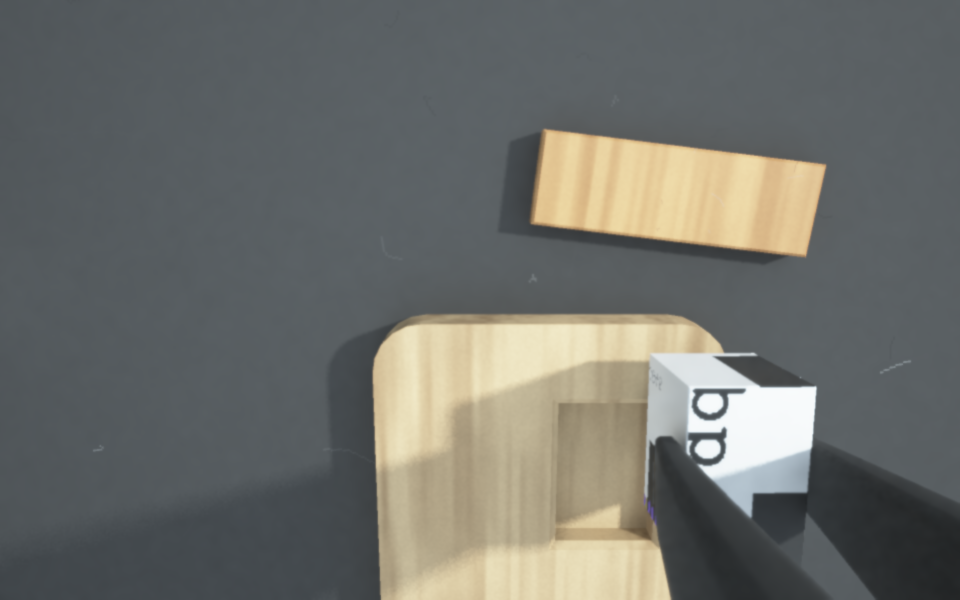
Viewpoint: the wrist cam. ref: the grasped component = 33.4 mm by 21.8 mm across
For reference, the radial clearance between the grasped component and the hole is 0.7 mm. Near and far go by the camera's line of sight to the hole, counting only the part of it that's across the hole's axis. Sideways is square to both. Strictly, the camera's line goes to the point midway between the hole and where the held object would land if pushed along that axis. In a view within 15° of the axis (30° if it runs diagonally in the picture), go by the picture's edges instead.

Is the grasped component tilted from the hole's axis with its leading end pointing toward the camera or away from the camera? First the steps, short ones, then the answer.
If it were straight, the grasped component would be seen about 29° from end-on
It's seen about 27° from end-on
Its back end leans 29 - 27 = 2° toward the camera, so its leading end points away from the camera
Answer: away

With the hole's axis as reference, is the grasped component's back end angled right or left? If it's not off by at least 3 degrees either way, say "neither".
neither

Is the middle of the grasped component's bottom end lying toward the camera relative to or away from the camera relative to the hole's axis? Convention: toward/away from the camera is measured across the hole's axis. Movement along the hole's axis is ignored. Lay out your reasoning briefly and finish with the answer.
Leading end at [697, 429], hole at [607, 476]
Gap along the axis ≈ 9.5 mm
Pushed straight in, it lands at [683, 413]
Its miss has a component of 18.6 px toward the camera
Scale that way ≈ 4.04 px/mm
Offset = 18.6 / 4.04 = 4.6 mm
Answer: toward

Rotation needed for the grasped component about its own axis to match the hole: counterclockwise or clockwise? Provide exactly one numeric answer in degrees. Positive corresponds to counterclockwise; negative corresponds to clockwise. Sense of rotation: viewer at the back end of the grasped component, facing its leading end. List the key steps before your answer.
Across its leading end, its midline runs from [693, 503] to [701, 353]
Matched to the hole, that would run from [693, 503] to [701, 353]
So it's rolled about 0°
Answer: 0
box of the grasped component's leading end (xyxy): [643, 352, 753, 503]
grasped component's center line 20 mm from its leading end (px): [735, 468]
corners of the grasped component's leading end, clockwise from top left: [649, 353], [753, 352], [743, 503], [643, 503]
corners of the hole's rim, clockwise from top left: [559, 405], [661, 405], [653, 544], [555, 544]
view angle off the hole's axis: 29 degrees
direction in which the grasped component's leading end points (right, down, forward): [-0.01, -0.14, 0.99]
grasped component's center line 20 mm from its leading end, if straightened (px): [734, 473]
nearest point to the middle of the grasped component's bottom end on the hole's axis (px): [616, 496]
